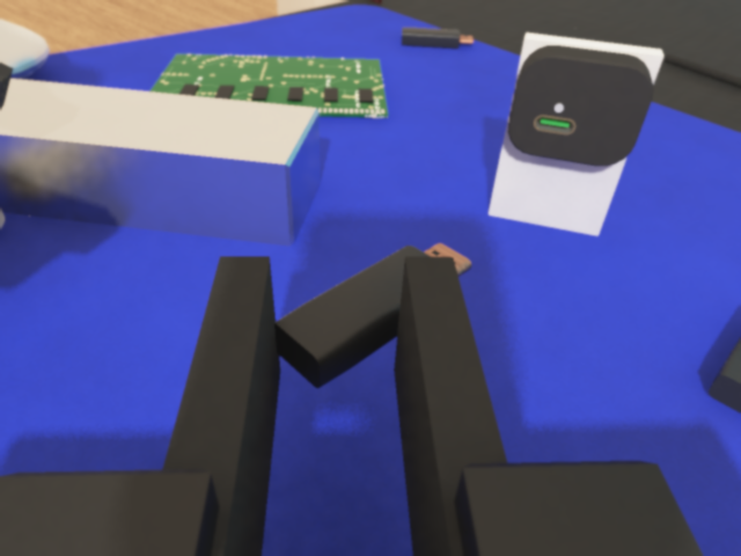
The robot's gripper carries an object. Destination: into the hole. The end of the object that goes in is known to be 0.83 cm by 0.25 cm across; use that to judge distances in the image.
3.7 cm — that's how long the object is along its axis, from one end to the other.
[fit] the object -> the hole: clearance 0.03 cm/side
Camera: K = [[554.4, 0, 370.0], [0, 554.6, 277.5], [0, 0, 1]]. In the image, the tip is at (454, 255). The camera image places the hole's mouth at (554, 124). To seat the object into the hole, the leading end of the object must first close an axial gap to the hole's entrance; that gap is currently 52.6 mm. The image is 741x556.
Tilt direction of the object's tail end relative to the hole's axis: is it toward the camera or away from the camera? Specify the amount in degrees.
0°
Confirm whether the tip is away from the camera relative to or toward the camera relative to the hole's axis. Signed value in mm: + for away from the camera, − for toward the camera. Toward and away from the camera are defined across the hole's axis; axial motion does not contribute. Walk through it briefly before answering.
Tip at (454, 255), hole at (554, 124)
Gap along the axis ≈ 52.6 mm
Pushed straight in, it lands at (491, 138)
Its miss has a component of 22.7 px away from the camera
Scale that way ≈ 3.89 px/mm
Offset = 22.7 / 3.89 = 5.8 mm
=> 5.8
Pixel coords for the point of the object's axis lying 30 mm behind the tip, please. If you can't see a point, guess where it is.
(330, 333)
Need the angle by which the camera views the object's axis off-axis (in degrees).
47°
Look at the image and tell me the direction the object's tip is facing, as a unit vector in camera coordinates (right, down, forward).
[0.71, -0.42, 0.56]
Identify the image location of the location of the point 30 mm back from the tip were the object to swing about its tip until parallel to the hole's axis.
(416, 375)
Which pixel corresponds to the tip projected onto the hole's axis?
(541, 245)
